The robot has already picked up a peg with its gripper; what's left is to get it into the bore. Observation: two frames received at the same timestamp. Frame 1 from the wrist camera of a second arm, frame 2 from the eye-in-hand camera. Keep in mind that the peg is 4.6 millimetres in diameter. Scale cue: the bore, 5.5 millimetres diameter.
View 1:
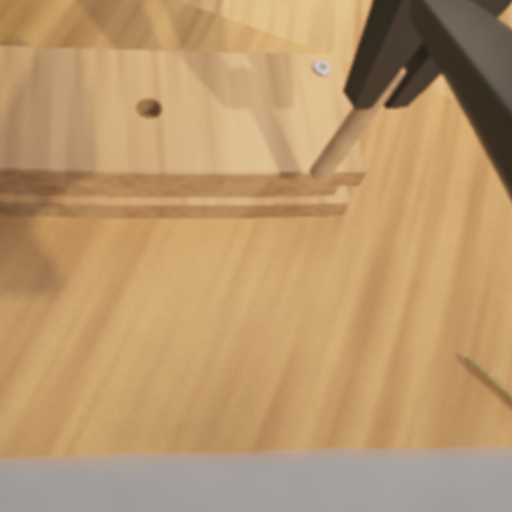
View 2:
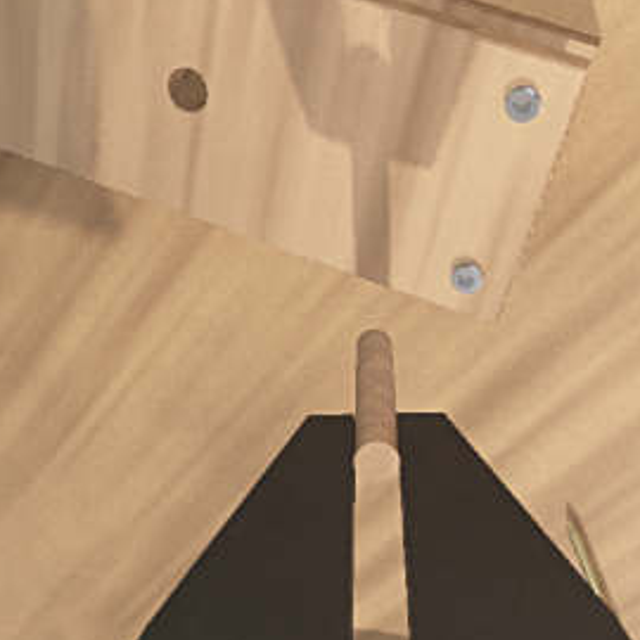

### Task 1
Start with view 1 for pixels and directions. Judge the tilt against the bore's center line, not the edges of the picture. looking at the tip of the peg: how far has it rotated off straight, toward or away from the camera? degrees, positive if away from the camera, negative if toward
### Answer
-14°
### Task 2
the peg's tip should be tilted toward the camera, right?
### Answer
no
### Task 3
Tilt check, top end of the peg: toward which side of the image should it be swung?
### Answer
Left
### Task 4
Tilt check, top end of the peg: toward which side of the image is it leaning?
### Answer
Right
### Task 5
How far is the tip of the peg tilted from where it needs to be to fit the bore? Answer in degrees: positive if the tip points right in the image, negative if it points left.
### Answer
-11°
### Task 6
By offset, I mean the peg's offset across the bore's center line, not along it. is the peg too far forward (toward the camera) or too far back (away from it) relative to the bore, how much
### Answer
too far forward, 9.1 mm
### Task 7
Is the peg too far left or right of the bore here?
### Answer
right
